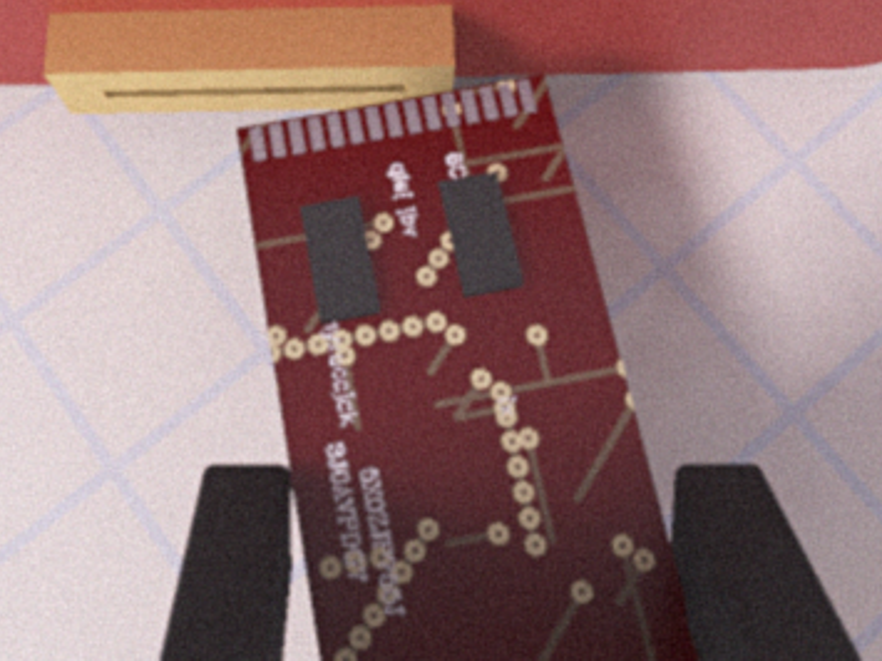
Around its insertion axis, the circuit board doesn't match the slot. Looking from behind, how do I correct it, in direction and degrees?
Counter-clockwise by 1.5°

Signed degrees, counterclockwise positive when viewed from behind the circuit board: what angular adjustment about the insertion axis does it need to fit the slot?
+1.5

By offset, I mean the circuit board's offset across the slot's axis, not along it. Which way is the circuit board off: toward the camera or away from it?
Toward the camera, 7.1 mm.

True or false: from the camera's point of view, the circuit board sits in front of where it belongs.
True

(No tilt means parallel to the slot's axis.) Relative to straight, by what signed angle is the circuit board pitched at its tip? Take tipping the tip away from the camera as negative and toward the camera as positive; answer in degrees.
-3.2°

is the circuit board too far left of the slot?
no

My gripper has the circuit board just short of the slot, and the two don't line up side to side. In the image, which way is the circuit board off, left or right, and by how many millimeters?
Right, 14.5 mm

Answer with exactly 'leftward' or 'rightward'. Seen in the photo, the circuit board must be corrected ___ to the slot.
leftward

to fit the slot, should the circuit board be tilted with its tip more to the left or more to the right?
right

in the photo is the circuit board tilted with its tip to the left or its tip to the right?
left
